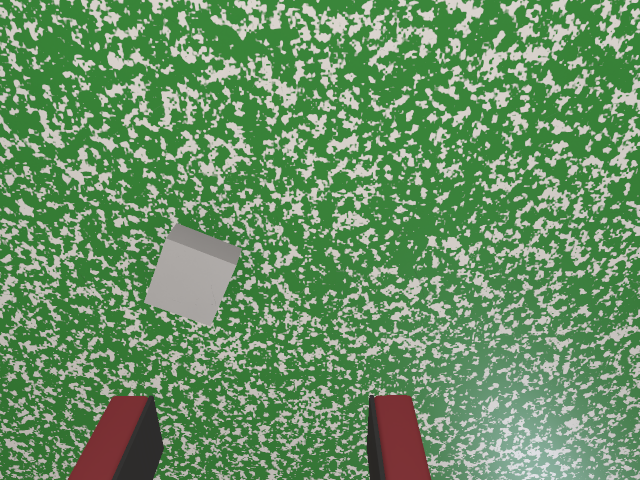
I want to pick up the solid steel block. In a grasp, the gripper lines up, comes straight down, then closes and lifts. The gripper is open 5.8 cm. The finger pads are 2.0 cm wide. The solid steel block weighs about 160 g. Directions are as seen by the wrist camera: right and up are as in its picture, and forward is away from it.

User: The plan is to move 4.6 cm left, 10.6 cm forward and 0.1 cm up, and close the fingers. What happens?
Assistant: The fingers miss it, and close on air.
